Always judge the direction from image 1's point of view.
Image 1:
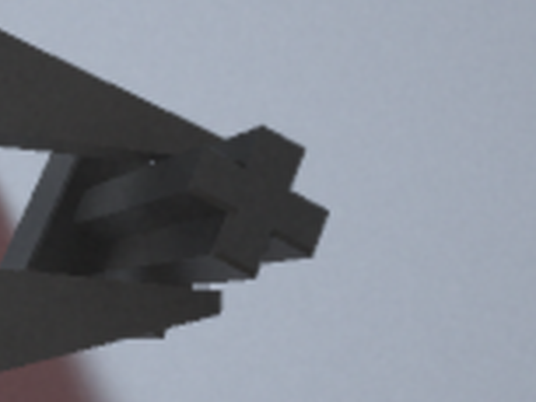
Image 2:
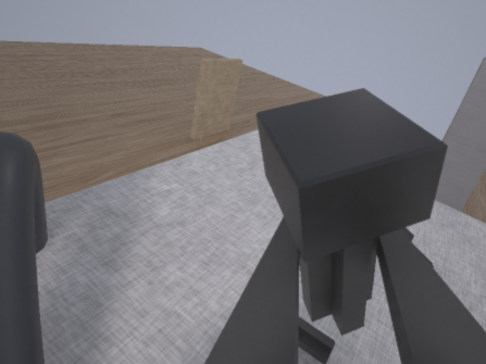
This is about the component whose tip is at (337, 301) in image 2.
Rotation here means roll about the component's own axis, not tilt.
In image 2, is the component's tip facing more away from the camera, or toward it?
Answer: away
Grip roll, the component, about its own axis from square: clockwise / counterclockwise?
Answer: clockwise
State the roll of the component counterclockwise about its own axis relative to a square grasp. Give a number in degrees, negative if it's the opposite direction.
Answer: -21
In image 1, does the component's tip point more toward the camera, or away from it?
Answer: toward
